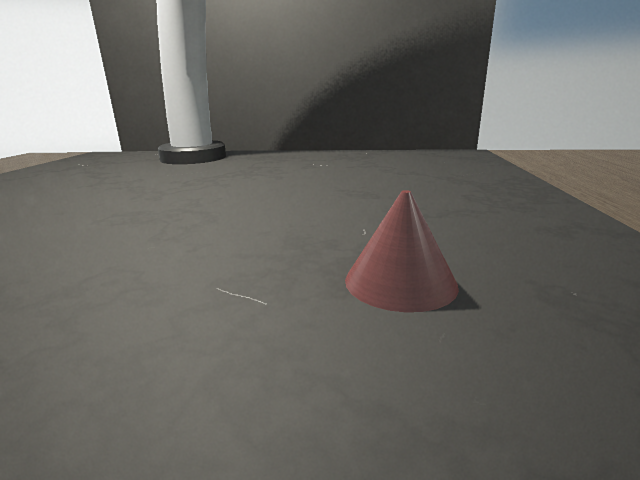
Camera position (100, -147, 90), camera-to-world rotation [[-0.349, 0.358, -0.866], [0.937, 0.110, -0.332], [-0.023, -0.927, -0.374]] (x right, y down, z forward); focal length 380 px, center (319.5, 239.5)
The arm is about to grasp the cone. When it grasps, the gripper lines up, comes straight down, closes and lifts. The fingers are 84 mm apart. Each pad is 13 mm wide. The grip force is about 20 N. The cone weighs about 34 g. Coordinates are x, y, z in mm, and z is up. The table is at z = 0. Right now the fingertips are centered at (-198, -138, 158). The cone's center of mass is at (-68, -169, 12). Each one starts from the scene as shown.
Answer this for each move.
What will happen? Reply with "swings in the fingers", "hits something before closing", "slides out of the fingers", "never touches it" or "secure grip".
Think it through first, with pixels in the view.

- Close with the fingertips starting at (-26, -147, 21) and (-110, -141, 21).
Open fingertips: (447, 292) and (467, 220)
Their height above the table: 21 mm
Way in: clear.
Between the pads: nothing. They close 3 mm to the side of it.
Answer: never touches it

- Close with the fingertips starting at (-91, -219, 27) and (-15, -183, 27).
Open fingertips: (321, 208) and (341, 277)
Their height above the table: 27 mm
Way in: clear.
Between the pads: nothing. They close 16 mm to the side of it.
Answer: never touches it
